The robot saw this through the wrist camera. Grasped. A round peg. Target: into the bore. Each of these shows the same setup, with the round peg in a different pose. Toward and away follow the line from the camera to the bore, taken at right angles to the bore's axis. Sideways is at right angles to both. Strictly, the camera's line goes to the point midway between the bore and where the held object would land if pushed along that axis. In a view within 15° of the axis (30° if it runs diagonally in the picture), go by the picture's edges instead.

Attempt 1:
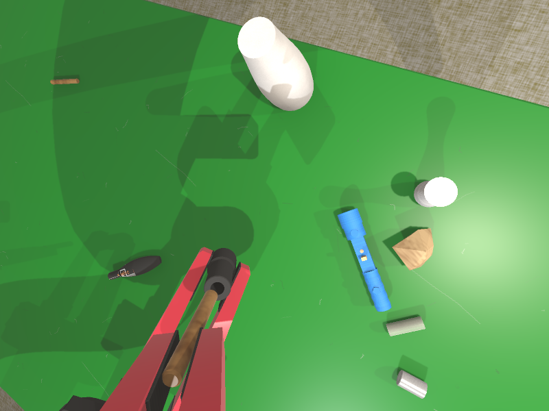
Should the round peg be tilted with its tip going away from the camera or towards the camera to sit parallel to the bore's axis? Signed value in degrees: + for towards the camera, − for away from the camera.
-3

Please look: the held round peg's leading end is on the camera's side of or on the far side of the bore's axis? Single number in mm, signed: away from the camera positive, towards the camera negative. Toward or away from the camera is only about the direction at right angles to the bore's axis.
-7

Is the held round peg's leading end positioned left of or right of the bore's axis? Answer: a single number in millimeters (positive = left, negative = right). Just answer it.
+2

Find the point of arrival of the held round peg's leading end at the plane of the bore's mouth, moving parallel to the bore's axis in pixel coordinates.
(216, 275)

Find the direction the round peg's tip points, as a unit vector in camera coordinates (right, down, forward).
[0.02, -0.19, 0.98]

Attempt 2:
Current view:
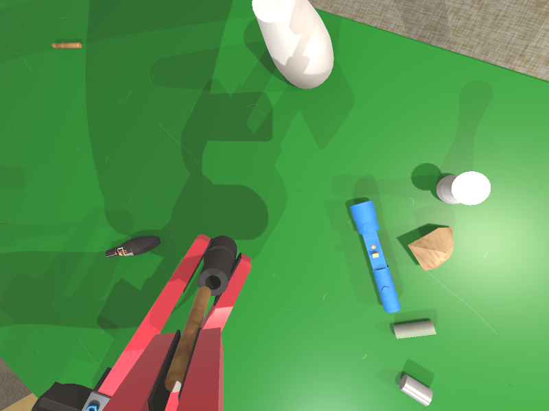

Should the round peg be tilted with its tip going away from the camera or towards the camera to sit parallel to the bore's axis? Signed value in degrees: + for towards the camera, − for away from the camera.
-2

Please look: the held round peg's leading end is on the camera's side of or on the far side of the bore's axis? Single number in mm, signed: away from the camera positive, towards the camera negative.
+2

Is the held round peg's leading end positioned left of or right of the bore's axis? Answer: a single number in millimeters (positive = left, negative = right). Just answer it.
+2

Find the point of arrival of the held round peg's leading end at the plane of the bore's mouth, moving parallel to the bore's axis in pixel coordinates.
(206, 284)

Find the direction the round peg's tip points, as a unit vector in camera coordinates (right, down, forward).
[-0.06, -0.26, 0.96]

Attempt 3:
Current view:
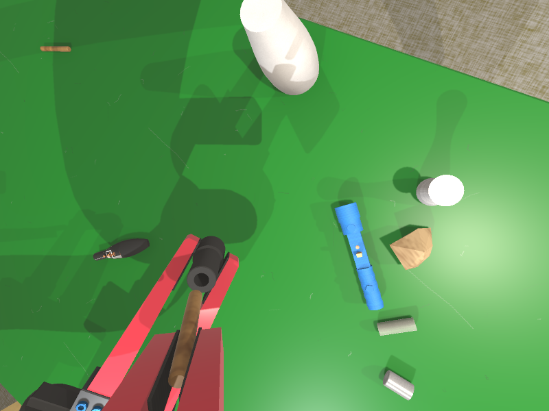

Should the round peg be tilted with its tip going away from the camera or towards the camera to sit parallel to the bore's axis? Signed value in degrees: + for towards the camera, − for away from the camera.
+2

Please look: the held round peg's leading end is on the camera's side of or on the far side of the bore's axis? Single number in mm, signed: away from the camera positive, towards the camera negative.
+1

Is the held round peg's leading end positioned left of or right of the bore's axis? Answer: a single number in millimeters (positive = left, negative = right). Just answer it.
0

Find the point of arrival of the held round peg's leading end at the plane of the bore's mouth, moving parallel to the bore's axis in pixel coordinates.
(199, 282)

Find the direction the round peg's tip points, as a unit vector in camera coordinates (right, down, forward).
[-0.17, -0.20, 0.97]

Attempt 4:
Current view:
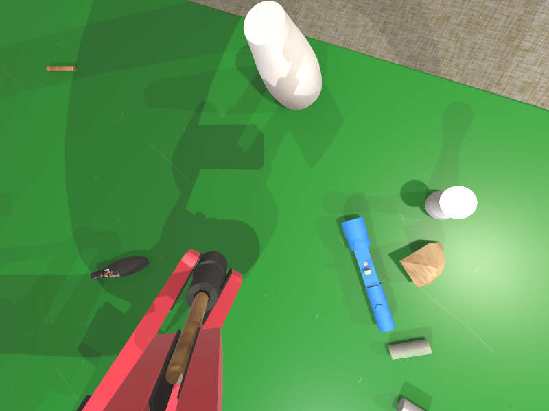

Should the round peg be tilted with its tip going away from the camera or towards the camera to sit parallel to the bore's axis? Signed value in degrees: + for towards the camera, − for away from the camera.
0

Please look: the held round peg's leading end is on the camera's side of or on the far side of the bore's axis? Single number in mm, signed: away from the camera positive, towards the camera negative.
0

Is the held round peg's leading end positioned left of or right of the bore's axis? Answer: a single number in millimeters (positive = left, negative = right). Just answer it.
0

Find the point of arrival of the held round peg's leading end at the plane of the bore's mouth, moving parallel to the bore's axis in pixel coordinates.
(201, 297)

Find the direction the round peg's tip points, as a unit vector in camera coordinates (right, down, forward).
[-0.10, -0.14, 0.98]

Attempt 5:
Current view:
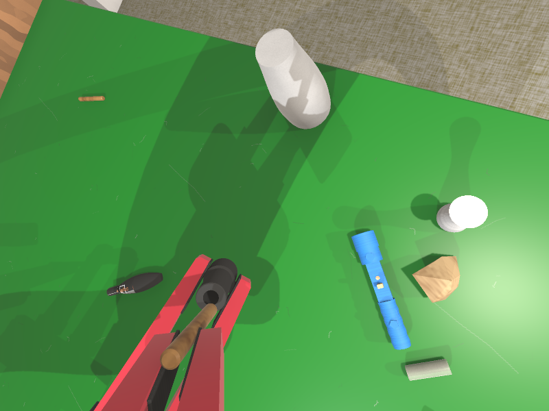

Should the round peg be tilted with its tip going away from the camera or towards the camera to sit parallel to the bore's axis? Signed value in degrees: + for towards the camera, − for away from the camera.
+5

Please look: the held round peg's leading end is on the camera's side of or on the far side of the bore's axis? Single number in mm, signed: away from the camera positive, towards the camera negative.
+4

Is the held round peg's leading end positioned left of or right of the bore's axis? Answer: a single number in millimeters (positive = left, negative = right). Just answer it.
-2

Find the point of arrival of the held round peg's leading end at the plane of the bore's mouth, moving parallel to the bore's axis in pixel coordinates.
(212, 306)

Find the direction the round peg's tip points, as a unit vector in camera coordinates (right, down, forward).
[0.02, 0.07, 1.00]
